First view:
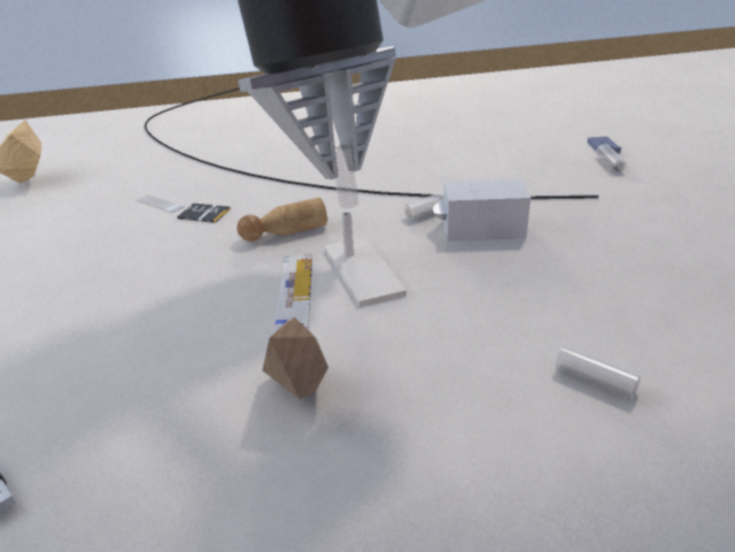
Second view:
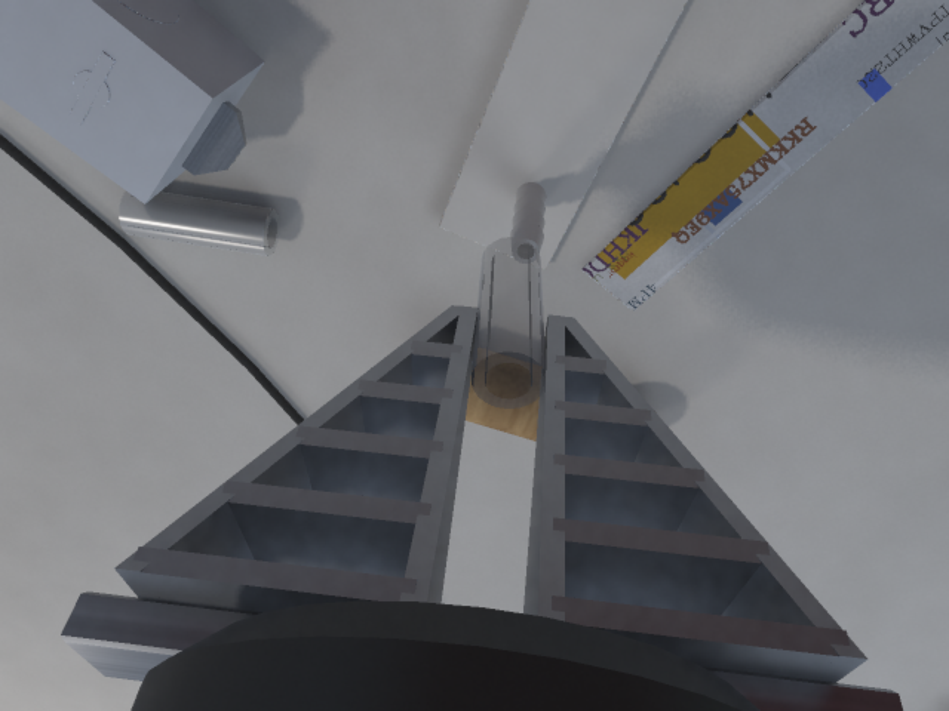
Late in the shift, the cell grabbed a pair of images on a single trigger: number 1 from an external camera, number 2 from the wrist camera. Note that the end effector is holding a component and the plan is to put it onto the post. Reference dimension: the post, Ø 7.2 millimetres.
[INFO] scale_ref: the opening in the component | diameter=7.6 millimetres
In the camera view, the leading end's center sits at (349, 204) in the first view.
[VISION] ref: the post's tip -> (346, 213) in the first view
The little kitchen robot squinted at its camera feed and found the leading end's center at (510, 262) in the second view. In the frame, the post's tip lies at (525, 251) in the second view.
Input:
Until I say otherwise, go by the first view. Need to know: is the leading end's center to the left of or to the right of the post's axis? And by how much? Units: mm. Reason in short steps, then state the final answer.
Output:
Leading end at (349, 204), post at (346, 213)
Gap along the axis ≈ 5.4 mm
Pushed straight on, it lands at (349, 212)
Its miss has a component of 3.6 px right
Scale that way ≈ 1.63 px/mm
Offset = 3.6 / 1.63 = 2.2 mm
Answer: right, 2.2 mm

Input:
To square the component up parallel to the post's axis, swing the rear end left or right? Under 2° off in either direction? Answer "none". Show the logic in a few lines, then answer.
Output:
Leading end at (349, 204)
30 mm back along its center line: (342, 157)
If it were straight, that would be at (346, 157)
The difference has a component of 3.8 px left
At about 1.71 px/mm, that's 3.8 / 1.71 = 2.2 mm
Its rear end leans asin(2.2 / 30) = 4° that way, so its leading end points right
Answer: right

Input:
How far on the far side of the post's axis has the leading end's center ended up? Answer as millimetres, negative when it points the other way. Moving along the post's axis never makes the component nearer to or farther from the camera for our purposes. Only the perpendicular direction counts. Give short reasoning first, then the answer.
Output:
The first view: leading end at (349, 204), post at (346, 213)
The second view: leading end at (510, 262), post at (525, 251)
Let g be the gap along the axis, d the offset away from the first view's camera, and s the offset to the right in the first view
s ≈ 2.2 mm
In the first view it looks 5.5 mm out along the axis: 0.9 g + 0.44 d = 5.5
In the second view it looks -2.7 mm across the axis (right is positive): -0.58 d - 0.81 s = -2.7
Solving: g = 5.3 mm, d = 1.6 mm
Answer: +1.6
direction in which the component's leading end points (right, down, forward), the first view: [0.11, 0.84, 0.53]
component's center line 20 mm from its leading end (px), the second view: (509, 321)
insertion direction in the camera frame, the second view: [0.10, -0.58, 0.81]
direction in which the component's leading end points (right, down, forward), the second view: [0.05, -0.62, 0.78]
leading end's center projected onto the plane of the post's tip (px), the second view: (512, 250)
